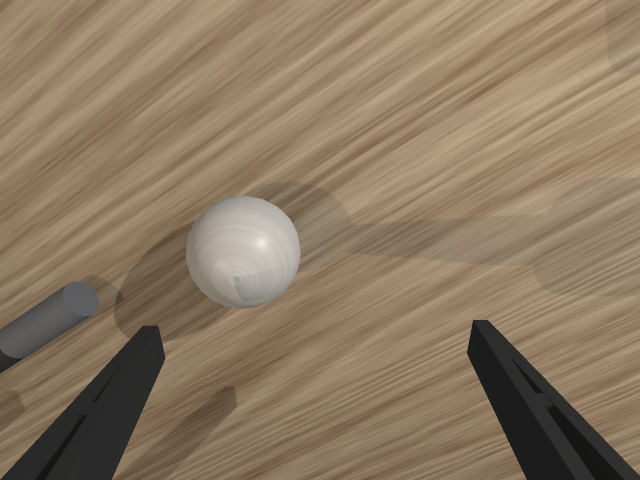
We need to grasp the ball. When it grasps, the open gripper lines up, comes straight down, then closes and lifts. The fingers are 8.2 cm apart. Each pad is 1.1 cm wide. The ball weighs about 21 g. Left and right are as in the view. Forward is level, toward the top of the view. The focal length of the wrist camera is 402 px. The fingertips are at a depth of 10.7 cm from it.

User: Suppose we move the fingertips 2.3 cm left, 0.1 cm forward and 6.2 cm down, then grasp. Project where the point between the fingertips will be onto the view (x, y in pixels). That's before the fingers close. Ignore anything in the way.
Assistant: [258, 237]

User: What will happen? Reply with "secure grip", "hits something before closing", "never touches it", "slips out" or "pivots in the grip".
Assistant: secure grip

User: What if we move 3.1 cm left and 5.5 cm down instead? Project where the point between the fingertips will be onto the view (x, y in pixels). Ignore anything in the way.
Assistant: [236, 249]

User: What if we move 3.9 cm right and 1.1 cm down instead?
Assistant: [449, 313]
